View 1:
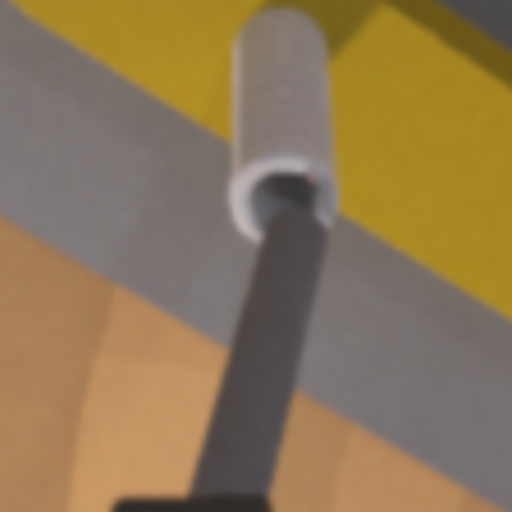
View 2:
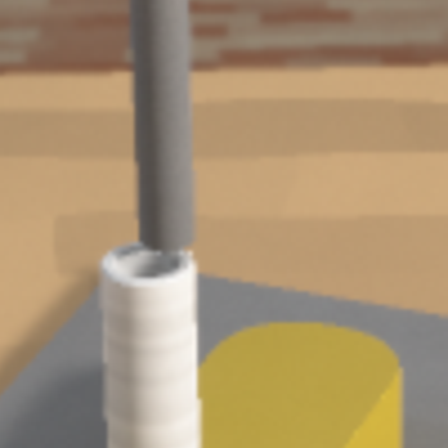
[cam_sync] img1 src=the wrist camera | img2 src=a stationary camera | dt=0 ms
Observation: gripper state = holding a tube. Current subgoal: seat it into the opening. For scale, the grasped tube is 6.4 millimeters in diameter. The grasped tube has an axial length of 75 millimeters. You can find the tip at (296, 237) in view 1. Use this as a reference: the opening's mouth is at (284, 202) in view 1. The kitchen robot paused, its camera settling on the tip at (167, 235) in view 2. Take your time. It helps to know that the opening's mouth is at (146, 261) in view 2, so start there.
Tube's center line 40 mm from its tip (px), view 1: (238, 458)
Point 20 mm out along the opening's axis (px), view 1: (288, 306)
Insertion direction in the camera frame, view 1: [0.02, -0.60, 0.80]
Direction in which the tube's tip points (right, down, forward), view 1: [0.16, -0.57, 0.80]
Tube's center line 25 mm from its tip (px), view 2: (160, 45)
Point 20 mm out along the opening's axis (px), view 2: (141, 98)
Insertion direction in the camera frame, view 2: [0.06, 0.92, 0.39]
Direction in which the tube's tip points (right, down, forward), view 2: [0.07, 0.85, 0.52]
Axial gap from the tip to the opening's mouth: 2.3 mm
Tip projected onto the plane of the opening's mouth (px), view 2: (167, 254)
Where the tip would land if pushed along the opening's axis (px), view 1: (295, 226)

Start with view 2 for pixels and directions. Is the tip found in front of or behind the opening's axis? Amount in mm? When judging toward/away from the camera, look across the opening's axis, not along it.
Behind, 1.6 mm

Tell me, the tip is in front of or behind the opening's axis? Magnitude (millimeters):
Behind, 1.6 mm

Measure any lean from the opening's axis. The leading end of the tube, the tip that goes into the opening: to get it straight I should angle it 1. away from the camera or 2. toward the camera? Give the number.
2

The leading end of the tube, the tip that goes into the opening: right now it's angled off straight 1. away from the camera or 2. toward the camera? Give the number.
1

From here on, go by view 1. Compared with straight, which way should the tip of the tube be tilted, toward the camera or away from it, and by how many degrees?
Toward the camera, 2°

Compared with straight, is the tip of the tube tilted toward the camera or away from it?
The tip is tilted 2° away from the camera.

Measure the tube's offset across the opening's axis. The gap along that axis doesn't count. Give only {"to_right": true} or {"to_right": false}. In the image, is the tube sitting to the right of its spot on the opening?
{"to_right": true}

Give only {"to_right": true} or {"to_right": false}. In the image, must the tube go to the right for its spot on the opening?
{"to_right": false}

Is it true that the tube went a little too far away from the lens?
Yes
